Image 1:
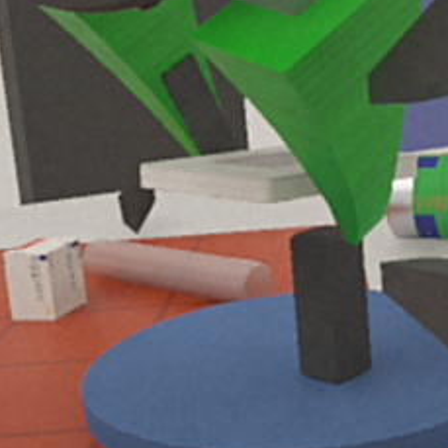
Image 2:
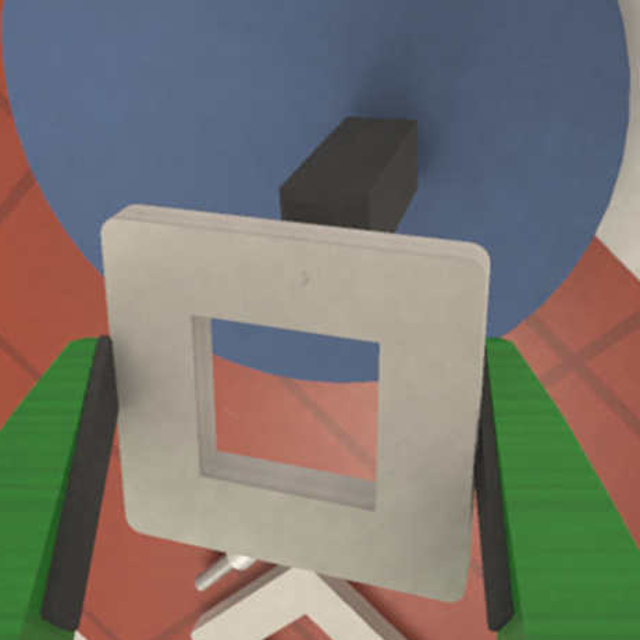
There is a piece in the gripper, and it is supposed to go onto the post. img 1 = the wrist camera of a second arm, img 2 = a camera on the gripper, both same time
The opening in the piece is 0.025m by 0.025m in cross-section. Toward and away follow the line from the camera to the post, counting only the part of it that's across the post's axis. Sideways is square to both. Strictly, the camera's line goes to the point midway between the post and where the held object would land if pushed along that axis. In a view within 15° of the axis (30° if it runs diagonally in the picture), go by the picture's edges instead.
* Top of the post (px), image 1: (325, 230)
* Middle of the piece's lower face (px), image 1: (279, 181)
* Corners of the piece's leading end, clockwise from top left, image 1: (138, 187), (287, 164), (420, 176), (268, 204)
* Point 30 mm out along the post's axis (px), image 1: (317, 115)
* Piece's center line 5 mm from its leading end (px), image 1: (278, 161)
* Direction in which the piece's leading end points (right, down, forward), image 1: [0.04, 0.98, 0.18]
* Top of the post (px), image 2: (322, 237)
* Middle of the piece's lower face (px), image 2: (297, 389)
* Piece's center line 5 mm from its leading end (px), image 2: (285, 411)
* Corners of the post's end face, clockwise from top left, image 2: (285, 200), (356, 206), (359, 274), (289, 267)
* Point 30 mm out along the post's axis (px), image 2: (244, 348)
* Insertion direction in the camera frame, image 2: [0.26, -0.32, 0.91]
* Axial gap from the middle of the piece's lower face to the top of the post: 1.56 cm
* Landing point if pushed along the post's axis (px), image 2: (330, 329)
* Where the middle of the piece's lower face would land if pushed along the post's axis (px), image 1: (284, 243)
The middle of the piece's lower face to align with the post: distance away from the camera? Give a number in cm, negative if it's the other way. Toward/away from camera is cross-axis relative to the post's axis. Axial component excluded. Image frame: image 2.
-1.31
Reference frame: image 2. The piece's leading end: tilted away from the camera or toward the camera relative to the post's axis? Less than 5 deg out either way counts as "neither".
neither
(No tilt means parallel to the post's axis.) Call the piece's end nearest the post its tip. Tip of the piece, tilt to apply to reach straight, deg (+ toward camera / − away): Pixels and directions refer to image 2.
2°
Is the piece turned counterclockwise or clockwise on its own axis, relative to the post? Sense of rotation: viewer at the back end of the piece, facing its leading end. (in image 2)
Clockwise
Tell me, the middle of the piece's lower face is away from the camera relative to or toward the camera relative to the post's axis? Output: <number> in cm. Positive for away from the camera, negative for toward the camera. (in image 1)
-1.12
